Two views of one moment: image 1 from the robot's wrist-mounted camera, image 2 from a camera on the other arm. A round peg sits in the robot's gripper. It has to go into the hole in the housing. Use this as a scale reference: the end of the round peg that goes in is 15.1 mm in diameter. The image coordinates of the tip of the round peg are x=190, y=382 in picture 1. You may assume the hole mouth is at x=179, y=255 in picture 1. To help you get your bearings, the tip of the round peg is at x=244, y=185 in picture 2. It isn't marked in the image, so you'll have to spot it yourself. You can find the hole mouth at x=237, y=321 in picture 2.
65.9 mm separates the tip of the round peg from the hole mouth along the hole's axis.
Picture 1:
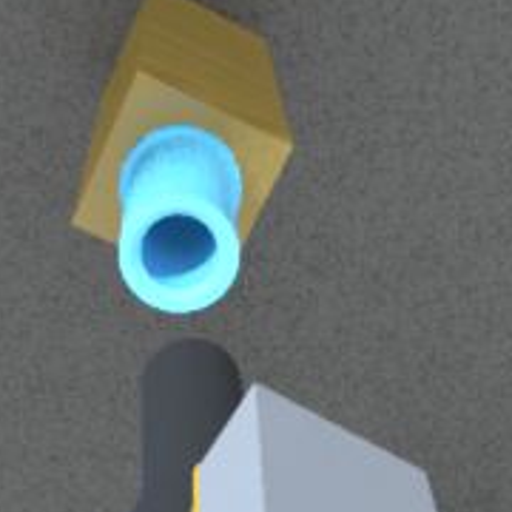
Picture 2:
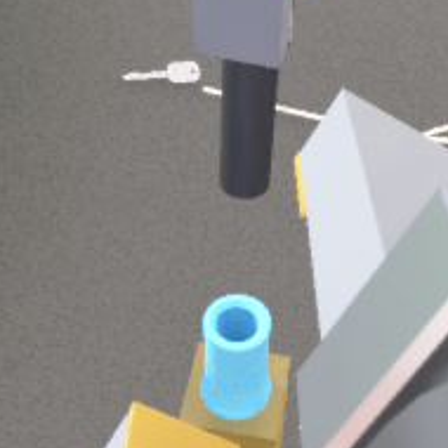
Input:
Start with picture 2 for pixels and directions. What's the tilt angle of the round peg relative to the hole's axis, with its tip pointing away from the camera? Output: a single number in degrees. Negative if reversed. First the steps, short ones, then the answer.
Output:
Tip at x=244, y=185
30 mm back along its center line: x=248, y=103
If it were straight, that would be at x=246, y=109
The difference has a component of 5.5 px further from the camera
At about 2.48 px/mm, that's 5.5 / 2.48 = 2.2 mm
Its tail end leans asin(2.2 / 30) = 4° that way, so its tip points nearer to the camera
=> -4
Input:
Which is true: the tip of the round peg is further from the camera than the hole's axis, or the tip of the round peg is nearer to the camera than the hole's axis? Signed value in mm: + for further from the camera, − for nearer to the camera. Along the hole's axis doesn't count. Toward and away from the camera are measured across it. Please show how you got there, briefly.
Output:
Picture 2: tip at x=244, y=185, hole at x=237, y=321
Picture 1: tip at x=190, y=382, hole at x=179, y=255
Let g be the gap along the axis, d the offset away from picture 2's camera, and s the offset to the right in picture 2
s ≈ 1.2 mm
In picture 2 it looks 40.6 mm out along the axis: 0.57 g + 0.82 d = 40.6
In picture 1 it looks 18.7 mm out along the axis: 0.33 g - 0.91 d + 0.23 s = 18.7
Solving: g = 65.9 mm, d = 3.7 mm
=> 3.7
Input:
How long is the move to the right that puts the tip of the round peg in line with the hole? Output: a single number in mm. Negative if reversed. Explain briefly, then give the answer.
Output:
Tip at x=244, y=185, hole at x=237, y=321
Gap along the axis ≈ 65.9 mm
Pushed straight in, it lands at x=240, y=312
Its miss has a component of 3.4 px to the right
Scale that way ≈ 2.82 px/mm
Offset = 3.4 / 2.82 = 1.2 mm
=> -1.2
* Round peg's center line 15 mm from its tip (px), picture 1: x=195, y=421
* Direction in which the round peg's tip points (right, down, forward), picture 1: [-0.07, -0.46, 0.89]
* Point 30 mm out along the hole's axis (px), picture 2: x=238, y=269
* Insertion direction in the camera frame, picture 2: [-0.04, 0.62, 0.79]
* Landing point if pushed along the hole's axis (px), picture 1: x=190, y=238
